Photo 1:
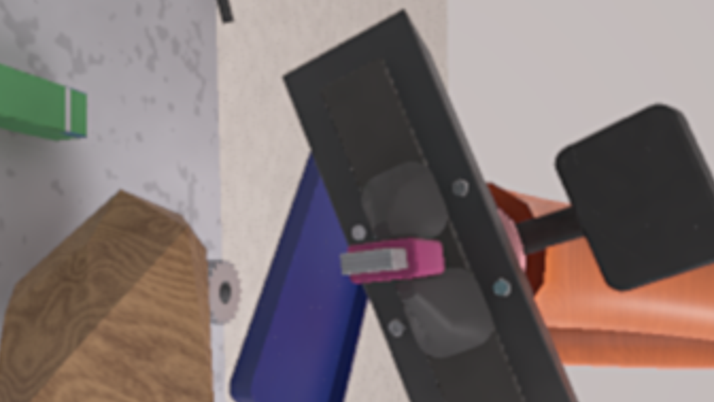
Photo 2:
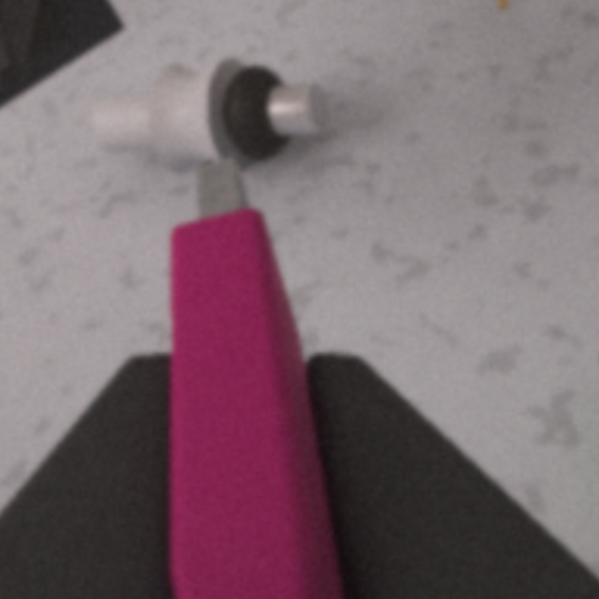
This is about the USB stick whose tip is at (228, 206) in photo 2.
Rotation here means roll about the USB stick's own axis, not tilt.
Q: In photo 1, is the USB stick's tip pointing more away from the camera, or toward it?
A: Toward

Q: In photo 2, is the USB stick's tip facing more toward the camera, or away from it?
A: Away

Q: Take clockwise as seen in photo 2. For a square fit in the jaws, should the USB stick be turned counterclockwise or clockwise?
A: Clockwise
